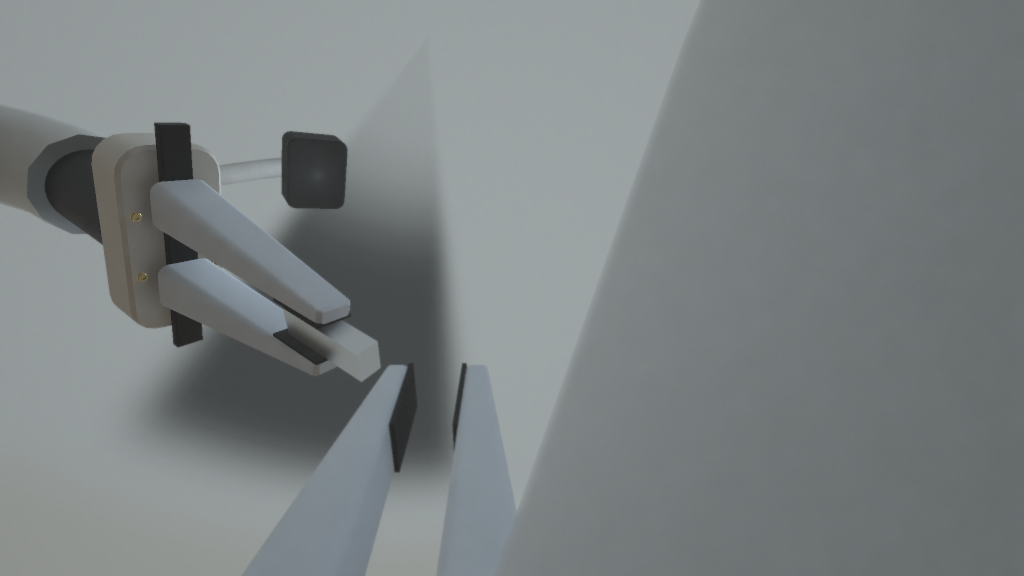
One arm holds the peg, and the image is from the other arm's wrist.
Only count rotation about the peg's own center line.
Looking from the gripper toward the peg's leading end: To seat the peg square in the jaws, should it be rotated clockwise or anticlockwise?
anticlockwise
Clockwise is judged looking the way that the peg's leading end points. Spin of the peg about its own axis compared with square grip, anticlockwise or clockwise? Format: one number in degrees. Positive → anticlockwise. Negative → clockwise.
-13
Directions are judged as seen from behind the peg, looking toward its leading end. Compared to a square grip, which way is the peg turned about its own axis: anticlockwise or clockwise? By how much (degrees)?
clockwise, 13°
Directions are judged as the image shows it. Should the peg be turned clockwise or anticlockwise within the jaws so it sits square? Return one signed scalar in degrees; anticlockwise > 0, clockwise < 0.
-13
